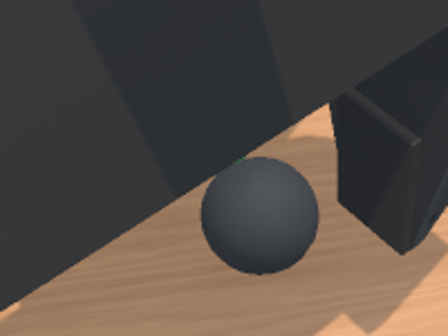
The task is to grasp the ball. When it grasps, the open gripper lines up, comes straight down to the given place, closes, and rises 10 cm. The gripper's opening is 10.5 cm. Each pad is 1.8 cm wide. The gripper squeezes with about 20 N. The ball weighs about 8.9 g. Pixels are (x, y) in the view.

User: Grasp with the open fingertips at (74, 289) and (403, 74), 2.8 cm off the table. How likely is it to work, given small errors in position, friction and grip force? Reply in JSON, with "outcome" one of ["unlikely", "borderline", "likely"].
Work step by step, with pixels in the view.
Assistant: Way in: clear.
The fingers overlap it by 0.3 cm from their tips.
They meet a corner or a slope.
That's too steep for friction to hold.
Answer: {"outcome": "unlikely"}
